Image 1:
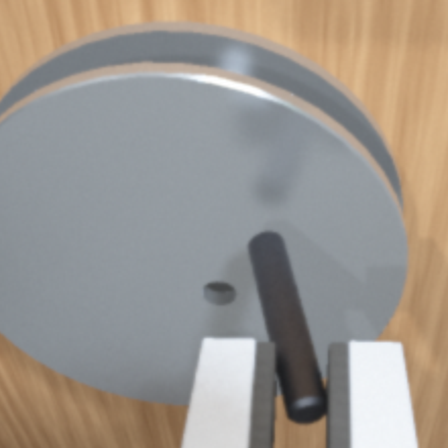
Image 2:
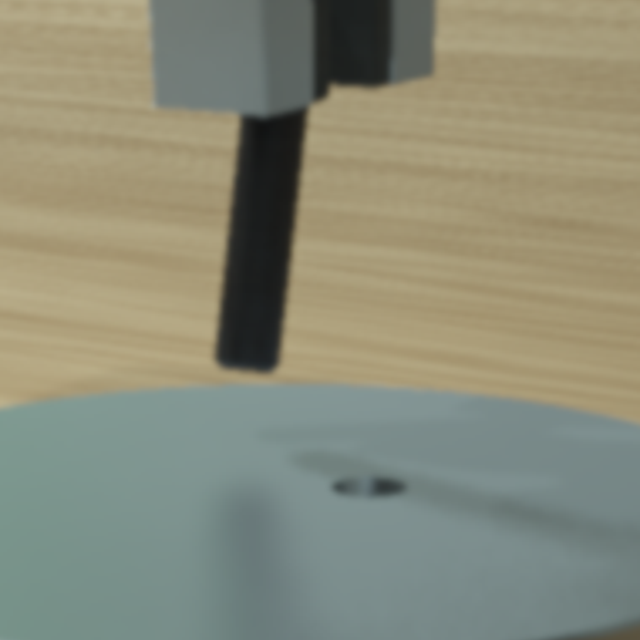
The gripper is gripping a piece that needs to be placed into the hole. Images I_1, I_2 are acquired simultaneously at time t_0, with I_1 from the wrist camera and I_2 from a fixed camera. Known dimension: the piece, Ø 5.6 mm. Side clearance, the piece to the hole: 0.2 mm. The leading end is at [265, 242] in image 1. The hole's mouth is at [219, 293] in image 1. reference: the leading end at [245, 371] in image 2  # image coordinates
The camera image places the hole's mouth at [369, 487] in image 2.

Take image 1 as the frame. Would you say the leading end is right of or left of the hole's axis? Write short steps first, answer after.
Leading end at [265, 242], hole at [219, 293]
Gap along the axis ≈ 5.4 mm
Pushed straight in, it lands at [267, 218]
Its miss has a component of 40.3 px right
Scale that way ≈ 6.22 px/mm
Offset = 40.3 / 6.22 = 6.5 mm
So: right

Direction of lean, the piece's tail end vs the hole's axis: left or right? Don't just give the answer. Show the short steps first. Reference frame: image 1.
Leading end at [265, 242]
30 mm back along its center line: [307, 406]
If it were straight, that would be at [253, 411]
The difference has a component of 52.3 px right
At about 8.07 px/mm, that's 52.3 / 8.07 = 6.5 mm
Its tail end leans asin(6.5 / 30) = 13° that way, so its leading end points left
So: right

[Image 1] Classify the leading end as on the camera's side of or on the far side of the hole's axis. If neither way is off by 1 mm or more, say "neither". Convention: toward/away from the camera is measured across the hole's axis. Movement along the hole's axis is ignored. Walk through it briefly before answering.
Image 1: leading end at [265, 242], hole at [219, 293]
Image 2: leading end at [245, 371], hole at [369, 487]
Let g be the gap along the axis, d the offset away from image 1's camera, and s the offset to the right in image 1
s ≈ 6.5 mm
In image 1 it looks -8.3 mm out along the axis: 0.74 g + 0.67 d - 0.02 s = -8.3
In image 2 it looks 9.5 mm out along the axis: 0.96 g - 0.16 d + 0.21 s = 9.5
Solving: g = 5.4 mm, d = -18.2 mm
So: camera's side
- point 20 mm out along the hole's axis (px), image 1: [208, 389]
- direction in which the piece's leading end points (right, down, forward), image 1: [-0.20, -0.81, 0.56]
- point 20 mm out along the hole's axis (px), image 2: [372, 229]
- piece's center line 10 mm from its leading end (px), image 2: [259, 248]
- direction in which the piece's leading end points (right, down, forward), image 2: [-0.10, 0.98, 0.18]
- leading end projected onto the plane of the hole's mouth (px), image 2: [245, 434]

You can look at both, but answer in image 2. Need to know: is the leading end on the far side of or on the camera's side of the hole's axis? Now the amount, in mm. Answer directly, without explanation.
16.5 mm to the far side

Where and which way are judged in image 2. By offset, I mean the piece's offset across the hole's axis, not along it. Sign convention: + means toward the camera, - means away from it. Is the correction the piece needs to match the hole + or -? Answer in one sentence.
The correction is +.
